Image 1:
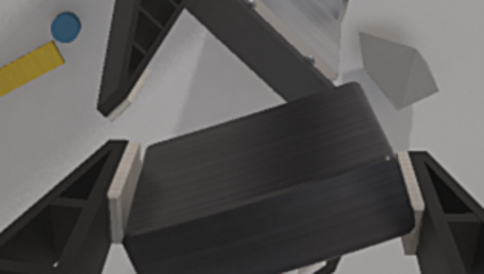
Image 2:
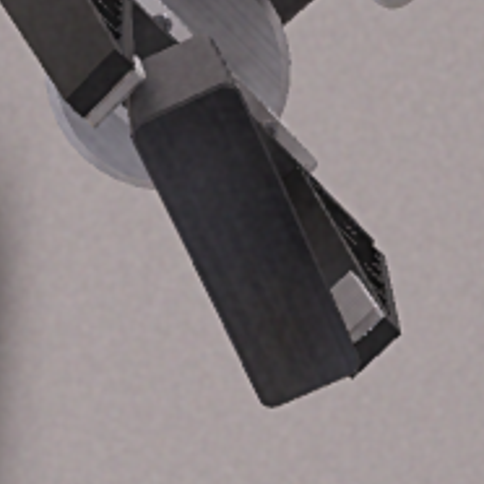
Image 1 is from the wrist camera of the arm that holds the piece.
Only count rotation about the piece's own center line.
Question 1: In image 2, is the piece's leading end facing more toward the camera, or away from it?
toward
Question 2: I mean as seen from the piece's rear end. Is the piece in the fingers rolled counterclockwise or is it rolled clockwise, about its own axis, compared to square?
counterclockwise
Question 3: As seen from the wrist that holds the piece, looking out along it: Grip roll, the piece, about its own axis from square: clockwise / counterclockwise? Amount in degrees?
20 deg counterclockwise
